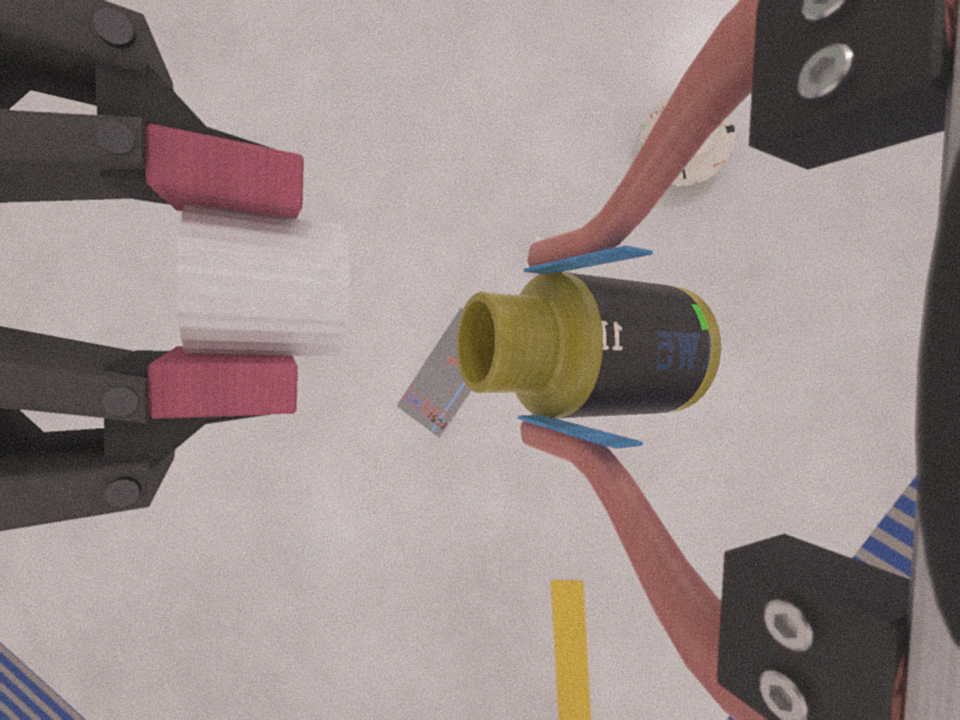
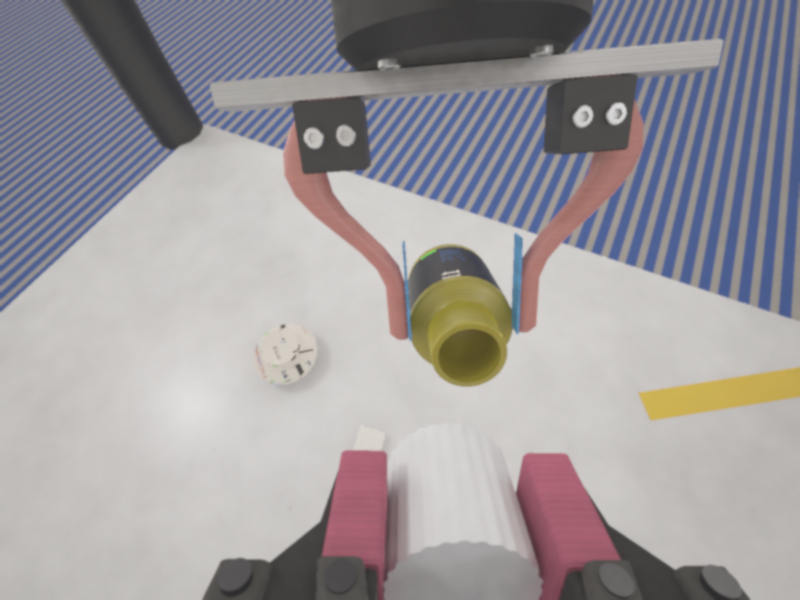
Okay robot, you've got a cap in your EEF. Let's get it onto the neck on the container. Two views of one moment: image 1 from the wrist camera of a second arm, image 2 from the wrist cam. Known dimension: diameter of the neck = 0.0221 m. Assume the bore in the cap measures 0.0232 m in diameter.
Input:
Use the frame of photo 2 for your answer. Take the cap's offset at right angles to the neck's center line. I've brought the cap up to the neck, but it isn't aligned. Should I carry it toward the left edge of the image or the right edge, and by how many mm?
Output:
The right edge, 12 mm

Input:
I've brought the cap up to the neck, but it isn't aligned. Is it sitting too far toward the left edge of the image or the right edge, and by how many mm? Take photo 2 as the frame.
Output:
The left edge, 12 mm

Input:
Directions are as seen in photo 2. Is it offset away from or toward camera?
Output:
Away

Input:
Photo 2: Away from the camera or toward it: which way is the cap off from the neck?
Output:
away

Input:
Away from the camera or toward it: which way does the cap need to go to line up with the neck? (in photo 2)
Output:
toward
